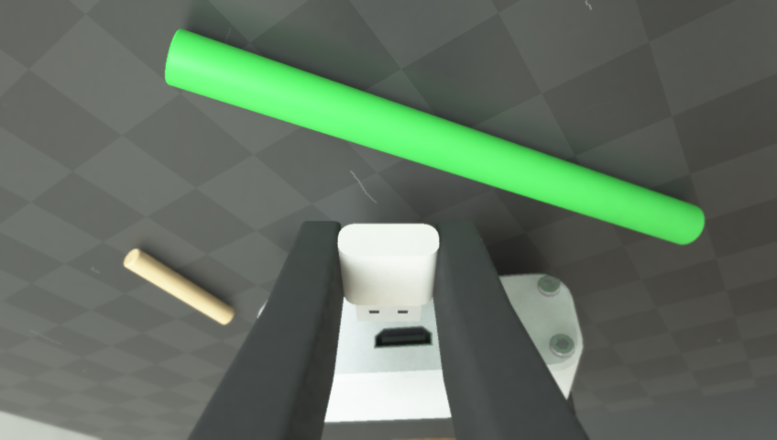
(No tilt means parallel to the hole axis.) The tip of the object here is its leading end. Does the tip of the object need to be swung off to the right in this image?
Yes.
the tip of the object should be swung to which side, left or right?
right
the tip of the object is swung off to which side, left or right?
left
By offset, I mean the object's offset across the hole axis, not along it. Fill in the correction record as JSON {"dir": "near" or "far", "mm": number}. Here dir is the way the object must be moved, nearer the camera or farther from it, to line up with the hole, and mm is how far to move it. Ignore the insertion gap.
{"dir": "far", "mm": 2.9}
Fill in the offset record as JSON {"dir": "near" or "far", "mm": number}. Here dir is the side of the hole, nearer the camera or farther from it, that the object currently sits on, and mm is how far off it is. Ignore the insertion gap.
{"dir": "near", "mm": 2.9}
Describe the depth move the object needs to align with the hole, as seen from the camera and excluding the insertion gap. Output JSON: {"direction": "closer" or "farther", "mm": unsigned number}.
{"direction": "farther", "mm": 2.9}
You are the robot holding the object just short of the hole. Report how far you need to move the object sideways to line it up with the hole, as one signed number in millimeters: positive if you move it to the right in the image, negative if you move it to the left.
+1.6 mm
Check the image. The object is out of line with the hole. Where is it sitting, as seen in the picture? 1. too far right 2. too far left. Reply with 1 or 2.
2
